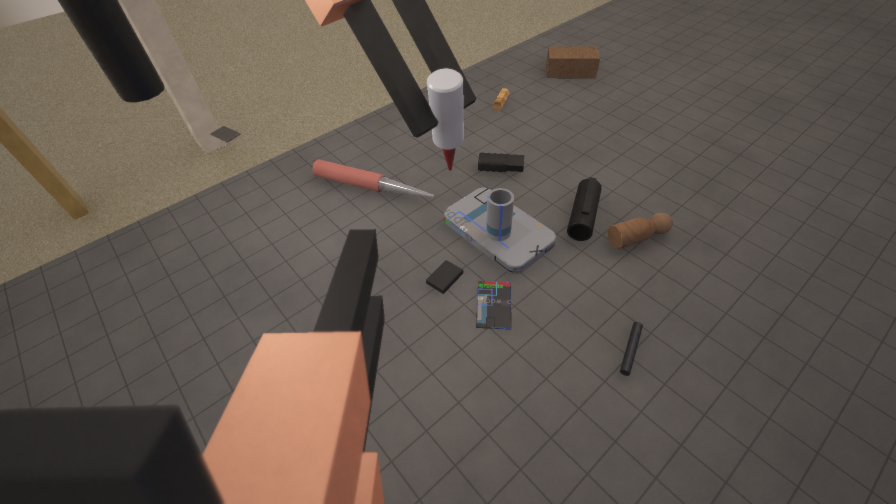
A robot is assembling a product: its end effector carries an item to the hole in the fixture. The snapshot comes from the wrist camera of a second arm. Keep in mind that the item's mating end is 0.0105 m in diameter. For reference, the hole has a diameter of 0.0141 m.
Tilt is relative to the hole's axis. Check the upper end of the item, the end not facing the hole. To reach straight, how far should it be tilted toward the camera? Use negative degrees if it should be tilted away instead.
-10°
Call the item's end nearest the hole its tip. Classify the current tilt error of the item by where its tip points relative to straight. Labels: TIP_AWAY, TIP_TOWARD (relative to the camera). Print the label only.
TIP_AWAY
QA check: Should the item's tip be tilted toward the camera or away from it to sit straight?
The tip should be tilted 10° toward the camera.
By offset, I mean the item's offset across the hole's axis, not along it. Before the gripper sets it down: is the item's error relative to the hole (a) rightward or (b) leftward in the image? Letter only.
b
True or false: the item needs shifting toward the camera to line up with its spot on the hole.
False
